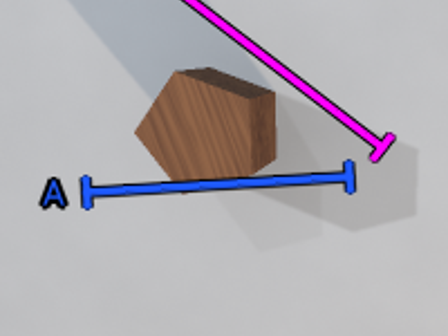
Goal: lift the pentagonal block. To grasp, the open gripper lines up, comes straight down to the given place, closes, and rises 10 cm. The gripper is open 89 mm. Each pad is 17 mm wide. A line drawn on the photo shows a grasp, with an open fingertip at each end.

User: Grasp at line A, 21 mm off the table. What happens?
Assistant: It's held firmly, and lifts cleanly.
